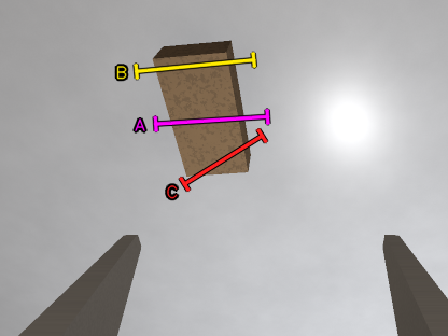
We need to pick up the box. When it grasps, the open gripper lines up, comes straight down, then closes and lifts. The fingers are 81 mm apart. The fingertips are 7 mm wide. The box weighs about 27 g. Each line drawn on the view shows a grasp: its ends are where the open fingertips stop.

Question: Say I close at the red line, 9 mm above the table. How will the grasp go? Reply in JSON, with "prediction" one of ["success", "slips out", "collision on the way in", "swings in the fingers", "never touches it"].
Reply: {"prediction": "slips out"}
